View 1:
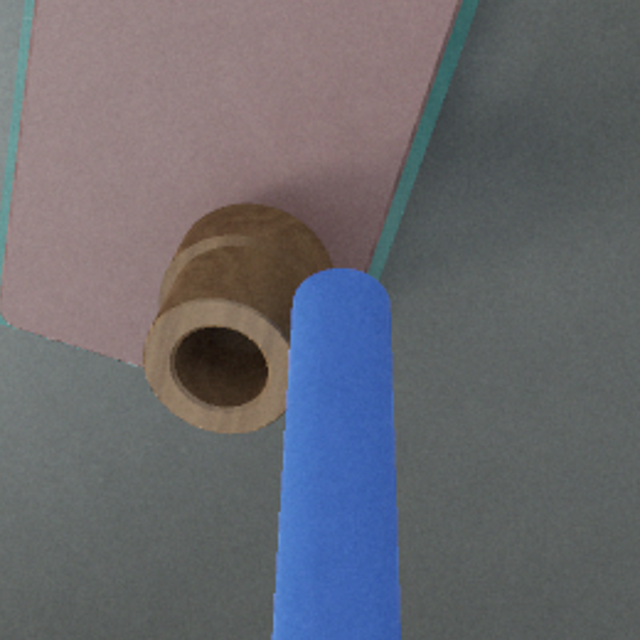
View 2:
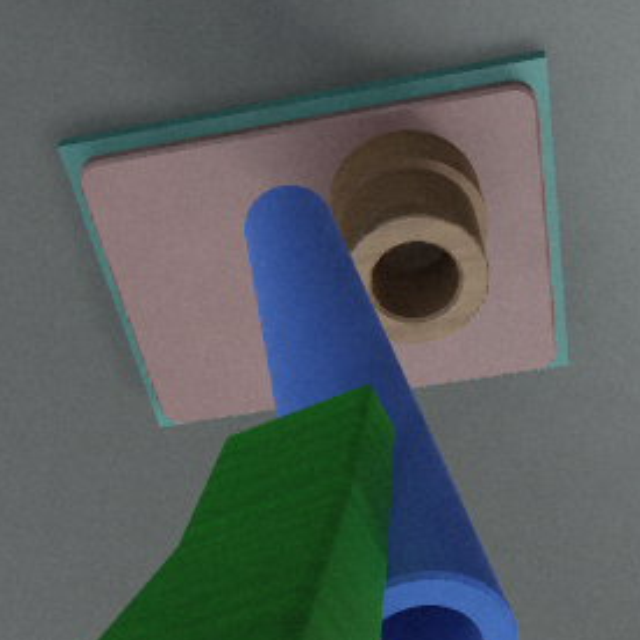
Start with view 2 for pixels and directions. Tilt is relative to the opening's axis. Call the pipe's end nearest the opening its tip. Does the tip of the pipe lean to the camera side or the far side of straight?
It leans to the far side, by 10°.
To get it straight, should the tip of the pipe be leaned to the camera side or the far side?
Lean it 10° to the camera side.
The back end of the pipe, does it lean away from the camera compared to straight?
No
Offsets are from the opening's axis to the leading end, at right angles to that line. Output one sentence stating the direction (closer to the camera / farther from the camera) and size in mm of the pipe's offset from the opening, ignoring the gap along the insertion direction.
The pipe is 12.4 mm closer to the camera.
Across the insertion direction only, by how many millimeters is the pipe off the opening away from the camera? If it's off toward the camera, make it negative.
-12.4 mm
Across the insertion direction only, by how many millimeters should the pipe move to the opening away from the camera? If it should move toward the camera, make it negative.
+12.4 mm
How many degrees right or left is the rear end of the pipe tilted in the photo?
8° right.
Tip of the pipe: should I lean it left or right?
Right.
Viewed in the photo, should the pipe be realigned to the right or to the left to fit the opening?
Right
